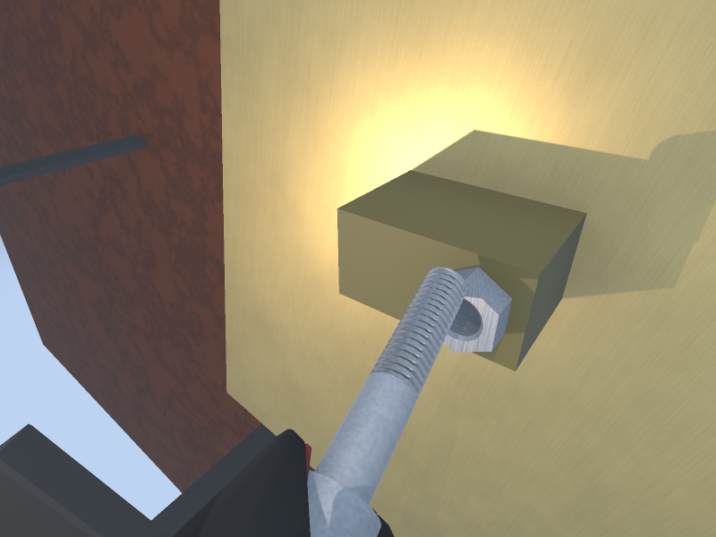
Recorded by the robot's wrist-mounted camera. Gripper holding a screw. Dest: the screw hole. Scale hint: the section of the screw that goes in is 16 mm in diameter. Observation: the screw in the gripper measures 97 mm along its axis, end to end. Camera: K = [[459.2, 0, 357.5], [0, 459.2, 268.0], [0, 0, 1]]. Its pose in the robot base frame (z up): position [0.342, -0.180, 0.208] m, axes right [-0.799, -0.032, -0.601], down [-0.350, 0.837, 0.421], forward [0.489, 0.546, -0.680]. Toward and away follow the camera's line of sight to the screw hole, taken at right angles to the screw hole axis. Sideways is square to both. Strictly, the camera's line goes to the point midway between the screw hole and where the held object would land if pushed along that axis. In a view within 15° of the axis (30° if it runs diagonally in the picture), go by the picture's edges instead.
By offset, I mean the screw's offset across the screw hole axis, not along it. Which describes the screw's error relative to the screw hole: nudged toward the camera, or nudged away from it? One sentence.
It's nudged toward the camera.
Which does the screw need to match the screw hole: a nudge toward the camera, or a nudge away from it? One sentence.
It needs a nudge away from the camera.
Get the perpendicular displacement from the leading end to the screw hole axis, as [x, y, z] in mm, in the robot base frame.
[-5.3, 16.3, 0.0]
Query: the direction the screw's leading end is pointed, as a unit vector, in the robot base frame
[0.17, -0.18, -0.97]
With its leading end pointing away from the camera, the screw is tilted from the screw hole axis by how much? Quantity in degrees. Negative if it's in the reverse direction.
-5
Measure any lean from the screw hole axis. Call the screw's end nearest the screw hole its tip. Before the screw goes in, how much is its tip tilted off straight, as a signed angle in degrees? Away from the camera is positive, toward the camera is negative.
-5°
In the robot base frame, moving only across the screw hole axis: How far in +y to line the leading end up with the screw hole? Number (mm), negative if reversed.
16.3
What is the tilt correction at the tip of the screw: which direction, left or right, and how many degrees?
Right, 13°
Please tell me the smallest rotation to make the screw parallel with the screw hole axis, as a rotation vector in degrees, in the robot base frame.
[10, 10, 0]
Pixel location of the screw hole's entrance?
[458, 318]
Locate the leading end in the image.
[446, 283]
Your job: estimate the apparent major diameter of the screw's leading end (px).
41 px
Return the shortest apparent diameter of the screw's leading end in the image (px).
28 px
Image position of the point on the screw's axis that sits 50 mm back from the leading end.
[389, 393]
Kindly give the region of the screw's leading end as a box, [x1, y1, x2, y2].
[427, 267, 466, 298]
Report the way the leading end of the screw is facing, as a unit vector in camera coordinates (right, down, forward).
[0.45, -0.62, 0.64]
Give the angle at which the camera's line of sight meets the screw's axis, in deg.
46 deg
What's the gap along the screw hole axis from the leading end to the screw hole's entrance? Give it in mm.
4.2 mm
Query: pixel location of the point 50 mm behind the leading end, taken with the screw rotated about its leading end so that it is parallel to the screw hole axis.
[364, 360]
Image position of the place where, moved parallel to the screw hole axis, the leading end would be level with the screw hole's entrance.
[451, 278]
